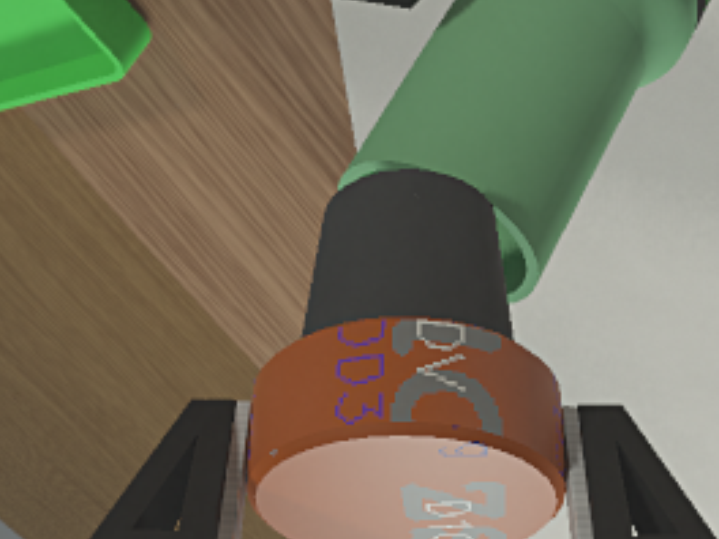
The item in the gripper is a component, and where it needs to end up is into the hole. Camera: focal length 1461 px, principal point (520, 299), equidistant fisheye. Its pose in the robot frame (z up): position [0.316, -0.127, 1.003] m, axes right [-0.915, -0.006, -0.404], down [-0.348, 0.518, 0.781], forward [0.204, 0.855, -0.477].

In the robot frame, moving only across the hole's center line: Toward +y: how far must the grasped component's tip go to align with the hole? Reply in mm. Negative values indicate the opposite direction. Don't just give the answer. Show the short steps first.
Move to the right ≈ 3.6 mm, along [-0.95, 0.32, 0.00]
Move further from the camera ≈ 10.1 mm, along [0.32, 0.95, 0.00]
y: 3.6 × 0.32 + 10.1 × 0.95 = 10.7 mm
Final answer: 10.7
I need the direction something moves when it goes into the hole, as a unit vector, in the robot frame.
[0.00, 0.00, -1.00]
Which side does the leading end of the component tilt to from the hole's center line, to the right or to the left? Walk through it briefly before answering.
Leading end at (409, 222)
30 mm back along its center line: (406, 452)
If it were straight, that would be at (288, 433)
The difference has a component of 111.3 px to the right
At about 9.37 px/mm, that's 111.3 / 9.37 = 11.9 mm
Its tail end leans asin(11.9 / 30) = 23° that way, so its leading end points to the left
Final answer: Left
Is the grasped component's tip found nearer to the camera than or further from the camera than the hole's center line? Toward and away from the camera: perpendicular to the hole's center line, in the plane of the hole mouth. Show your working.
Leading end at (409, 222), hole at (436, 236)
Gap along the axis ≈ 5.8 mm
Pushed straight in, it lands at (431, 185)
Its miss has a component of 41.3 px nearer to the camera
Scale that way ≈ 4.09 px/mm
Offset = 41.3 / 4.09 = 10.1 mm
Final answer: Nearer
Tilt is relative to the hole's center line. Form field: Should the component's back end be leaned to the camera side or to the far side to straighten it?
The back end should be leaned 11° to the far side.
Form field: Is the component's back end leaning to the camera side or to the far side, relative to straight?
The back end leans 11° to the camera side.
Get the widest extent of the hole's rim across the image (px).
196 px
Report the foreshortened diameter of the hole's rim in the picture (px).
96 px
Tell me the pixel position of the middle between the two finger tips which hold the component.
(406, 417)
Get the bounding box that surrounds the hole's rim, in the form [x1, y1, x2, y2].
[348, 170, 525, 297]
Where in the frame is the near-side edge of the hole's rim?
(462, 192)
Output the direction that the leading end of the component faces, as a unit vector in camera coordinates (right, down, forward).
[-0.03, -0.84, 0.55]
